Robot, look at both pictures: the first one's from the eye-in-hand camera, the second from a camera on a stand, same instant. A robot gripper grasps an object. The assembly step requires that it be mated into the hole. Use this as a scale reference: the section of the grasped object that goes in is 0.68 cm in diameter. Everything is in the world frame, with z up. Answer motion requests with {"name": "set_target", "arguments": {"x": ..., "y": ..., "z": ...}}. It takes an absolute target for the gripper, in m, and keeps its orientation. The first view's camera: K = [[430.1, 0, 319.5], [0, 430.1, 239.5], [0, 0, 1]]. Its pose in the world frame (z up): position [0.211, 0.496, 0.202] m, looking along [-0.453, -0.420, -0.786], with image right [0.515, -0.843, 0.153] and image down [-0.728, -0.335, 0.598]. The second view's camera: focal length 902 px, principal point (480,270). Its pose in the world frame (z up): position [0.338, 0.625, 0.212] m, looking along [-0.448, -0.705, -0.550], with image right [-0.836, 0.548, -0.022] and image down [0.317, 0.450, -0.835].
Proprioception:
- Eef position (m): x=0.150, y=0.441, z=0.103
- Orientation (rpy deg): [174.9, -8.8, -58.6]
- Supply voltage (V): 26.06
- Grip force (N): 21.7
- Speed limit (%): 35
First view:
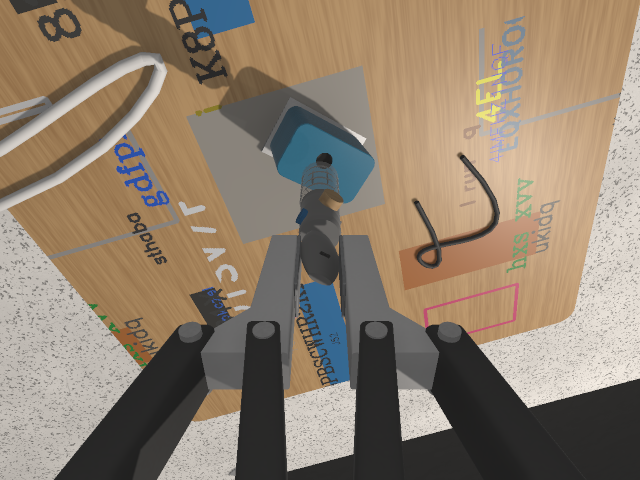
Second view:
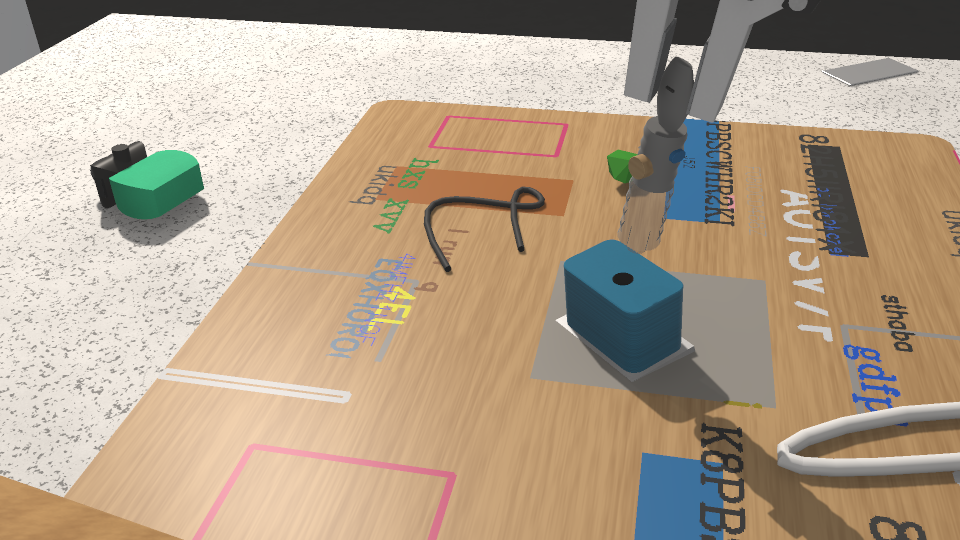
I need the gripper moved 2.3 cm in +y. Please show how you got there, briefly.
Now at x=0.150, y=0.441, z=0.103
Move by x=0.000, y=0.023, z=0.000
x: 0.150 + 0.000 = 0.150
y: 0.441 + 0.023 = 0.464
z: 0.103 + 0.000 = 0.103
Answer: {"name": "set_target", "arguments": {"x": 0.150, "y": 0.464, "z": 0.103}}
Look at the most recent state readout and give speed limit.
35%
